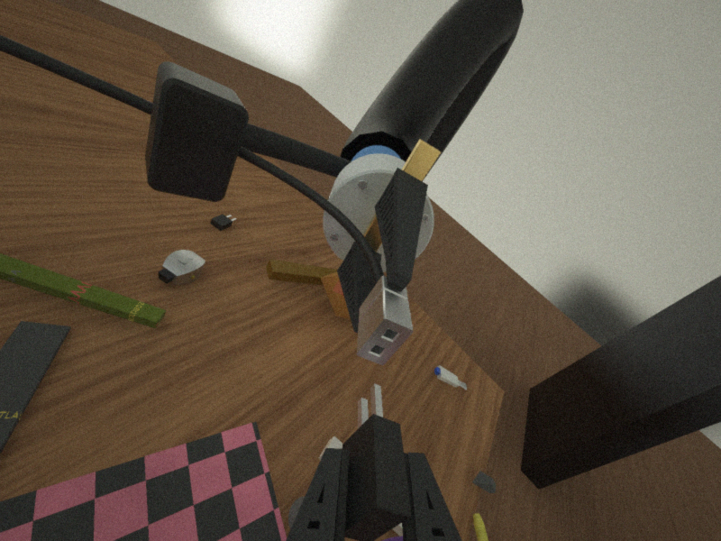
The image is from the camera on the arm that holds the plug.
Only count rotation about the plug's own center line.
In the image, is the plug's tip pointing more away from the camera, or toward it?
away
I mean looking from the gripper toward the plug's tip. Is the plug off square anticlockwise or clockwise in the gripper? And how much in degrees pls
29° clockwise
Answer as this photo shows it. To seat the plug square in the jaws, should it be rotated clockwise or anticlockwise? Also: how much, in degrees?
29° anticlockwise
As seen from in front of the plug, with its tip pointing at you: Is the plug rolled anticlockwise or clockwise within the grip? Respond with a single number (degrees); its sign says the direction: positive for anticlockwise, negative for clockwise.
29
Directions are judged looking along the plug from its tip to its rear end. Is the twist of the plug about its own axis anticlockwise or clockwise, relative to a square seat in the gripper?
anticlockwise
